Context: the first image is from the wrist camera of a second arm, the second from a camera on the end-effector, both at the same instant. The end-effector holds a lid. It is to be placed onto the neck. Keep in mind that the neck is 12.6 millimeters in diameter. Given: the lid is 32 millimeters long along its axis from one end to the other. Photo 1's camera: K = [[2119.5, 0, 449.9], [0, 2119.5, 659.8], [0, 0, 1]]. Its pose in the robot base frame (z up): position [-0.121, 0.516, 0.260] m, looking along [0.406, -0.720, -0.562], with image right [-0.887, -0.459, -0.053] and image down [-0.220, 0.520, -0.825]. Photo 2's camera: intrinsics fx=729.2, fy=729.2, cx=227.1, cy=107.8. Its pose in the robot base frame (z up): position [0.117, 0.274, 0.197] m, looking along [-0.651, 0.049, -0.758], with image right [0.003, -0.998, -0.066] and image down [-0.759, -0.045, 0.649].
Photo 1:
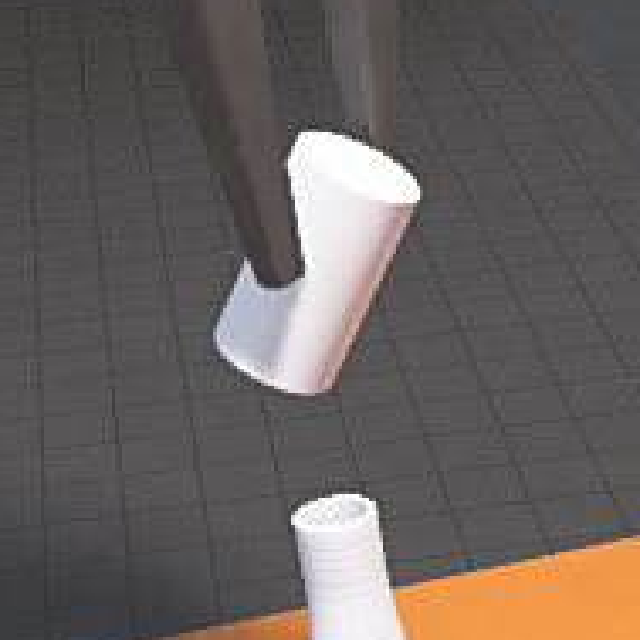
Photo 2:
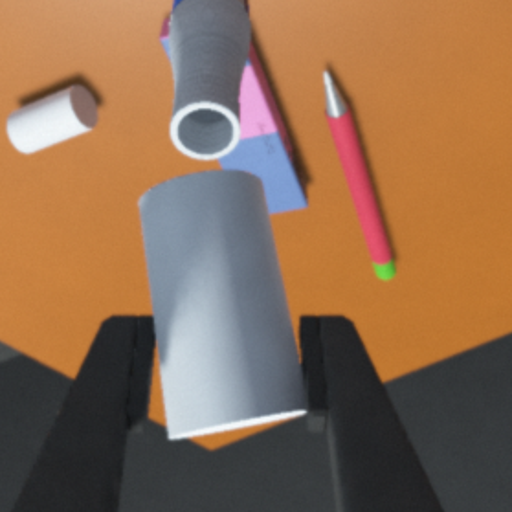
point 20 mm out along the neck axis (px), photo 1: (312, 387)
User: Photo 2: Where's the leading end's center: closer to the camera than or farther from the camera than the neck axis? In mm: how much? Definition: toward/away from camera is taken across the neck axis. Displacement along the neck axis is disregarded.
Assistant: closer, 6.0 mm
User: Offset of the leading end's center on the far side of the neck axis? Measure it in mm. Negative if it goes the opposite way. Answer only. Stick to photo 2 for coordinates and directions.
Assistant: -6.0
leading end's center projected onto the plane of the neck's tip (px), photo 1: (300, 509)
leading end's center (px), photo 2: (200, 193)
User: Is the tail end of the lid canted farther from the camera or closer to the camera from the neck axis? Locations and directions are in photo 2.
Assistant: farther
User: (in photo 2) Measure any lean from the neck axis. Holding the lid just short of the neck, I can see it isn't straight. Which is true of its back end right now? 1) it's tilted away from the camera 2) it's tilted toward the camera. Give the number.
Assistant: 1
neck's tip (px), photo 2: (205, 132)
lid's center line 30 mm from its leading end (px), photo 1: (353, 178)
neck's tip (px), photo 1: (334, 512)
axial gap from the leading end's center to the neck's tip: 24.1 mm
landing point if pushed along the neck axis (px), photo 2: (205, 104)
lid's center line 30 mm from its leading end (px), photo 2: (237, 409)
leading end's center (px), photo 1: (273, 359)
